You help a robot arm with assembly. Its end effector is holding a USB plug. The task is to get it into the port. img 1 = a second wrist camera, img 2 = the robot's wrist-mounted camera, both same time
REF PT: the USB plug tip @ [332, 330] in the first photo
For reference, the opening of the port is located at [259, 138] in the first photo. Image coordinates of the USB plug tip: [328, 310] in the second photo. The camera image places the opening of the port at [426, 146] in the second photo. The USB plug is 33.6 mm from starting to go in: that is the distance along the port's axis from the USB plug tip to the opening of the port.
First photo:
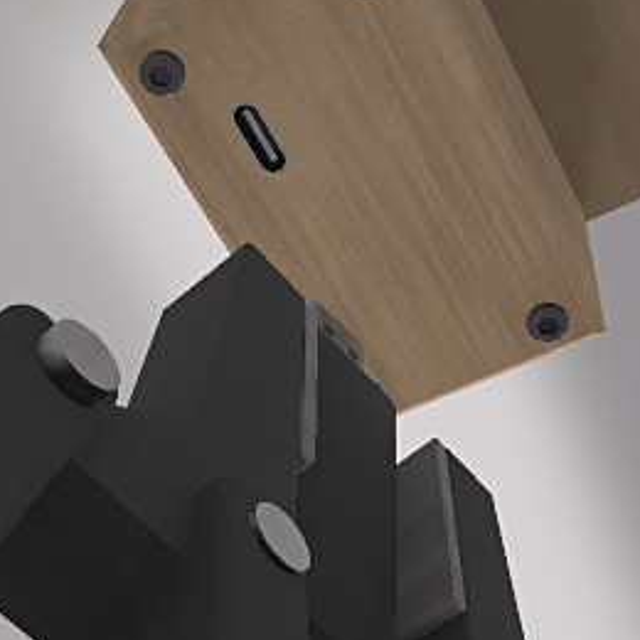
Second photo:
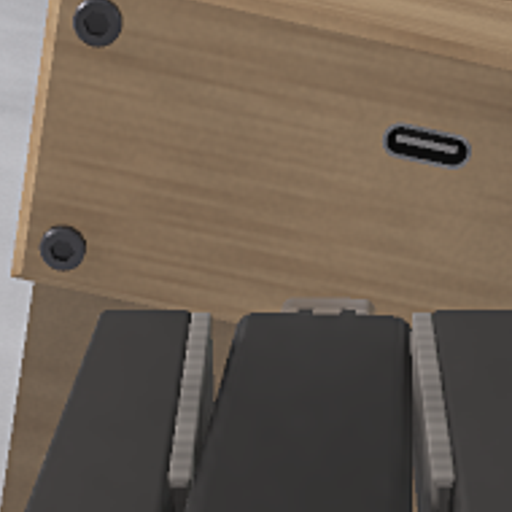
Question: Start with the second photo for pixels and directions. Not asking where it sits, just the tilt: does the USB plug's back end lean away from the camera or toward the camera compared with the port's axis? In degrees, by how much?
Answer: 1° toward
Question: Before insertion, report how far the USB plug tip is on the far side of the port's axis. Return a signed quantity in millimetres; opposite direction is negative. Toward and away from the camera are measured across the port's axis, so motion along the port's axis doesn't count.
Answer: 4
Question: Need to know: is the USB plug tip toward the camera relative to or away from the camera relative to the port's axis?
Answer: Away
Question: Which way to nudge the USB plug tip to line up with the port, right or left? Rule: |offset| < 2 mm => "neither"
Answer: Right
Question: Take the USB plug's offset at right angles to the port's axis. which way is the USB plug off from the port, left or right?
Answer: left
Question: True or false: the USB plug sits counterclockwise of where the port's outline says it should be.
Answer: True.
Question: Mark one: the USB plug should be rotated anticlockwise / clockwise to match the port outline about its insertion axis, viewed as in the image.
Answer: clockwise
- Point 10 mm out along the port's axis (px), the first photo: [249, 176]
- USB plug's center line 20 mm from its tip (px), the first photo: [323, 463]
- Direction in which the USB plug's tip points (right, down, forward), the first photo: [0.04, -0.61, 0.79]
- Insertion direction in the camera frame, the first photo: [0.07, -0.57, 0.82]
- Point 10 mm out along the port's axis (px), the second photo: [432, 174]
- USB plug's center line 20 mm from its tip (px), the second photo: [314, 410]
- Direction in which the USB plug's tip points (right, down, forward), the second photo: [0.06, -0.42, 0.90]
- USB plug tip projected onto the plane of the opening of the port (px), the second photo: [329, 190]
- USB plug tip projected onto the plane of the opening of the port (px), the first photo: [351, 178]
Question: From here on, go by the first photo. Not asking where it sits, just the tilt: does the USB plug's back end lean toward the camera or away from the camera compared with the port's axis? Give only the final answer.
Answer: Away
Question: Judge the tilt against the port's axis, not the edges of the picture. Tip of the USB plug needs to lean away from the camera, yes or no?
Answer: Yes
